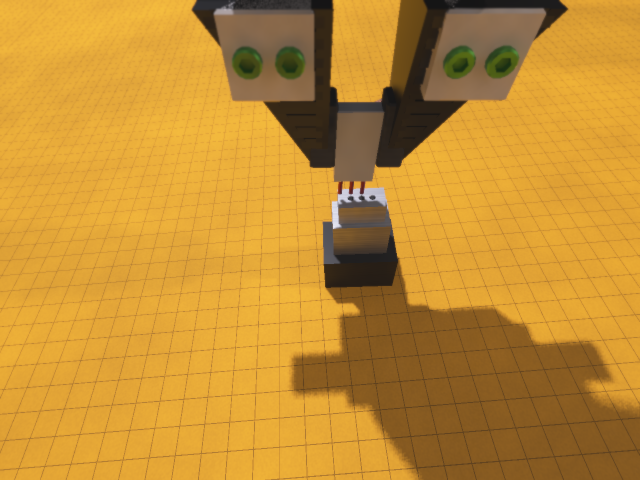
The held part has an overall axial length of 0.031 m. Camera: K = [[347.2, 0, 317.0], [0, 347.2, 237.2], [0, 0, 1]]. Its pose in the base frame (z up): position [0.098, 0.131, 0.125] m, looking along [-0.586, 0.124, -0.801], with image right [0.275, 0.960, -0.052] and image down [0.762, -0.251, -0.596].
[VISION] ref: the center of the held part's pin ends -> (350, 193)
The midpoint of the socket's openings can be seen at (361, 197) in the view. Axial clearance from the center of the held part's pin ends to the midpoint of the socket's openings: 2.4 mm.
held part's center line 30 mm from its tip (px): (359, 109)
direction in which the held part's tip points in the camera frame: [0.00, 0.60, 0.80]
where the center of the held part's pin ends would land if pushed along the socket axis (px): (350, 198)
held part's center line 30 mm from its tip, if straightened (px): (353, 109)

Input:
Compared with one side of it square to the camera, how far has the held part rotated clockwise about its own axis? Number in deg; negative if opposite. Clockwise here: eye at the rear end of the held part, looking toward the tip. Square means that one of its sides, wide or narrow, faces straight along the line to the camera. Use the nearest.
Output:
-8

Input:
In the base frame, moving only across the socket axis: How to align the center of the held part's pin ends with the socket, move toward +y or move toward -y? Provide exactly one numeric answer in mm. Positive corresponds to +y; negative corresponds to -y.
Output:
3.5

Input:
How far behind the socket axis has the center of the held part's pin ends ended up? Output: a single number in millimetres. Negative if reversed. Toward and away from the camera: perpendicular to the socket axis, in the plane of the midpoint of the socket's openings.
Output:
-0.4

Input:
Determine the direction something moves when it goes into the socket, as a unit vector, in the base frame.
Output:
[0.00, 0.00, -1.00]

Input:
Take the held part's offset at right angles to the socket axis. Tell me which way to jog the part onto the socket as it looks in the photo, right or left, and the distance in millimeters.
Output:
Right, 3.6 millimeters

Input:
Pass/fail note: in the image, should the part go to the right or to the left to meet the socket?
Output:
To the right

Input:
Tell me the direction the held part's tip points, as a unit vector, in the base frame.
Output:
[-0.01, -0.05, -1.00]

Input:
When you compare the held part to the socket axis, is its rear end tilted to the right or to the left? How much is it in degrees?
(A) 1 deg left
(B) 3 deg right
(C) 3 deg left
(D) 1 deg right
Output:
B

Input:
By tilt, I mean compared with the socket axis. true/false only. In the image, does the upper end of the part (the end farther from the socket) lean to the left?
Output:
false
